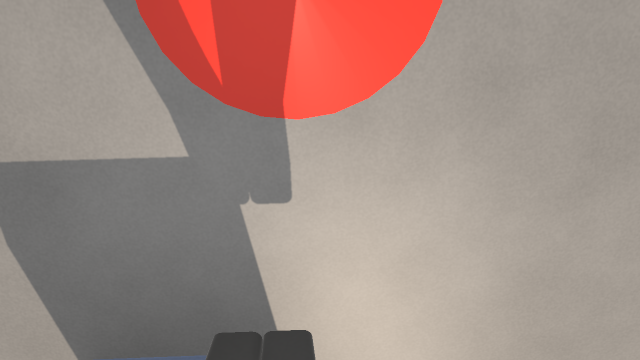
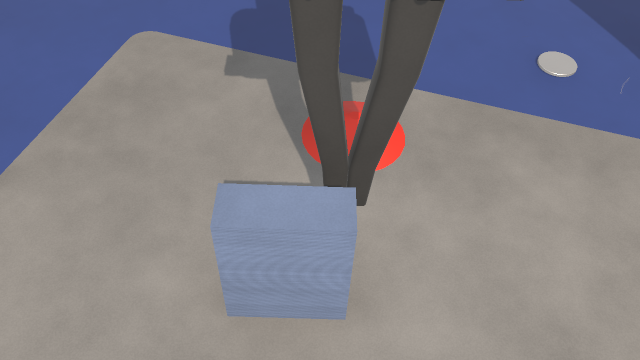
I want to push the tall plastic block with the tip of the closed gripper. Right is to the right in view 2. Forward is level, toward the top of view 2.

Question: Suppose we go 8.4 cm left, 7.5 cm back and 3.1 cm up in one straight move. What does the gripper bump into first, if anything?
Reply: The tall plastic block
